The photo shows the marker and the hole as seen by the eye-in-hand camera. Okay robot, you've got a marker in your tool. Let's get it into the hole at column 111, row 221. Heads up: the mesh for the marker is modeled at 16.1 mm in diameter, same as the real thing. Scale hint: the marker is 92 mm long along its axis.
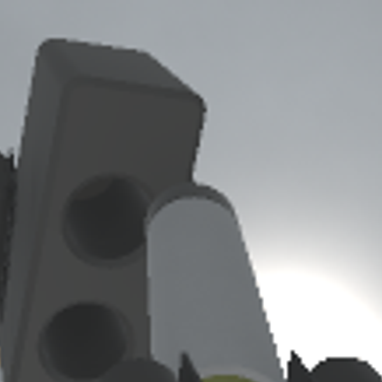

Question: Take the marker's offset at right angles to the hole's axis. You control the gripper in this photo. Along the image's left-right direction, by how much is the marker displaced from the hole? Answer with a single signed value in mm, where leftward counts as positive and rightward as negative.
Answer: -12.5 mm
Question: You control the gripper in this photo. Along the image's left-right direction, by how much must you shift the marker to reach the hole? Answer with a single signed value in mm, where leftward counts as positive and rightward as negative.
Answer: +12.5 mm
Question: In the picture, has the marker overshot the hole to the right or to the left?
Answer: It has overshot to the right.
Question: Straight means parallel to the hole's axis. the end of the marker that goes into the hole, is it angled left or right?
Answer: right
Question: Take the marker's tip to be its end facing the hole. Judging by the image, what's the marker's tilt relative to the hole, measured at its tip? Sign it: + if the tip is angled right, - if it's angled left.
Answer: 11.2°
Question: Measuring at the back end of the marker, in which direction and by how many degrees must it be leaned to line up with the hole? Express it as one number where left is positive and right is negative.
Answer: -11.2°
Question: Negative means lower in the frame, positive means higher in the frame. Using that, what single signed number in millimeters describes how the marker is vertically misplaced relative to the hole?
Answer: +3.0 mm
